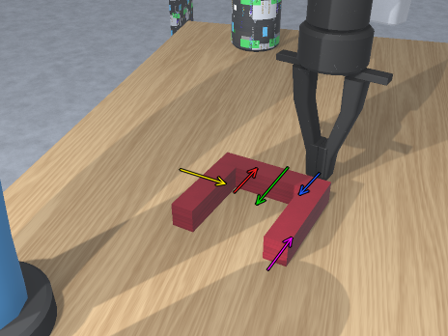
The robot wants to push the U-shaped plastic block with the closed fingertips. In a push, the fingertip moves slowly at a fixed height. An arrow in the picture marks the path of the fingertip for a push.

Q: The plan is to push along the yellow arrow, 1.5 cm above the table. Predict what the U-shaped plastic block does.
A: It slides along with almost no turn.
